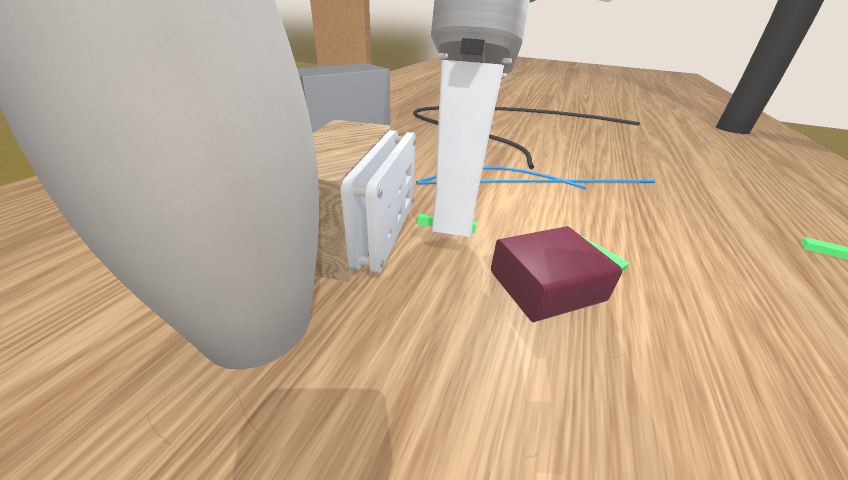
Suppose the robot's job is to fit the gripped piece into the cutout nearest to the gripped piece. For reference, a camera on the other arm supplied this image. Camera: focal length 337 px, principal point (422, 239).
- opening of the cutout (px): (399, 214)
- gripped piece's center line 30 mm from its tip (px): (464, 225)
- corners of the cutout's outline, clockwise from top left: (401, 206), (401, 214), (397, 221), (397, 213)
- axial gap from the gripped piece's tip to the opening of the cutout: 1.2 cm
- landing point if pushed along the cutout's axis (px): (400, 216)

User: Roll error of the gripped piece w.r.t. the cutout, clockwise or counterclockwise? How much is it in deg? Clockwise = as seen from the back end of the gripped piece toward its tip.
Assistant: Can't tell exactly from this view: somewhere between 27° clockwise and 7° counterclockwise. I'd look again from closer, or from another side.

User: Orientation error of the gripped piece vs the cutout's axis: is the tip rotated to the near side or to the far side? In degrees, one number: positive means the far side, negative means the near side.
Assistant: 2

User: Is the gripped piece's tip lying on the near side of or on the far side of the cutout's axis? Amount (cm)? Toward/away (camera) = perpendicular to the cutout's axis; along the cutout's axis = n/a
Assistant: Can't tell exactly from this view: somewhere between 0.6 cm to the near side and 0.7 cm to the far side. A closer look or another angle would help.

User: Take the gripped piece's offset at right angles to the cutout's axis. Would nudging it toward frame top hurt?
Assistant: No

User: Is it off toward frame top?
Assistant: No

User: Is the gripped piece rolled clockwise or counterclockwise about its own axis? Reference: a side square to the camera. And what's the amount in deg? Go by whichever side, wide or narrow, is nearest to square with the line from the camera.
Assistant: Hard to tell from this view: probably between 2° clockwise and 33° counterclockwise. I'd look again from closer, or from another side.
